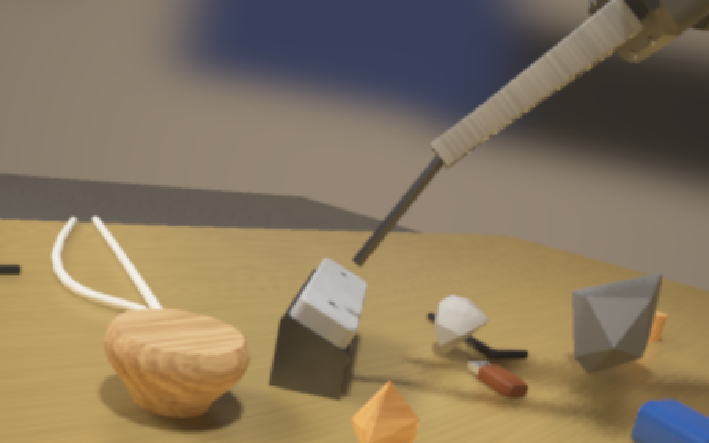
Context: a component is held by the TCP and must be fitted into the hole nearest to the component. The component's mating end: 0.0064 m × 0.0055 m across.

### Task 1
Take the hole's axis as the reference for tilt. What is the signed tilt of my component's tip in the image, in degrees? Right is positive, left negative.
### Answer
-5°

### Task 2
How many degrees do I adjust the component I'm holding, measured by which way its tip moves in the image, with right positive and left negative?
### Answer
5°

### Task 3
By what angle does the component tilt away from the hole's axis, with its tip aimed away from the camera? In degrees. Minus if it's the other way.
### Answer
-3

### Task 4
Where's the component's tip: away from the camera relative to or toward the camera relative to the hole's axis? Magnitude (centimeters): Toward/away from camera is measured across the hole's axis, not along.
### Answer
Unclear from this view: probably between 0.5 cm toward and 0.8 cm away. A closer look or another angle would help.

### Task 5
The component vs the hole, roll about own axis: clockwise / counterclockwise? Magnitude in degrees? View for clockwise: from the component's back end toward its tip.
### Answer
Can't tell exactly from this view: probably between 46° clockwise and 8° counterclockwise. I'd look again from closer, or from another side.
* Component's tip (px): (356, 263)
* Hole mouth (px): (334, 304)
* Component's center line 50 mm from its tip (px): (423, 180)
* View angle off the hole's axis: 76°
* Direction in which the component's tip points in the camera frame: [-0.63, 0.78, 0.05]
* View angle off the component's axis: 82°
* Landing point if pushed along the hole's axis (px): (331, 301)
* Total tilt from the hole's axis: 6°
